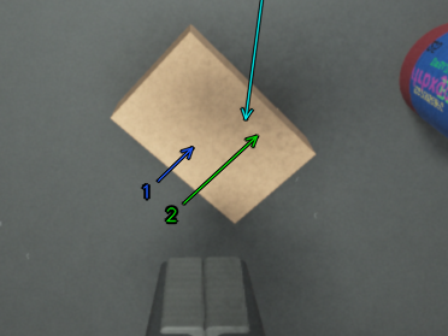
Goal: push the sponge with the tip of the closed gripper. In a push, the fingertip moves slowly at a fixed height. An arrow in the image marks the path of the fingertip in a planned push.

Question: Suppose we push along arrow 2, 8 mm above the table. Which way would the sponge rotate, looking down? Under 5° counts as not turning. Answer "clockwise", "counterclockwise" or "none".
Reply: counterclockwise
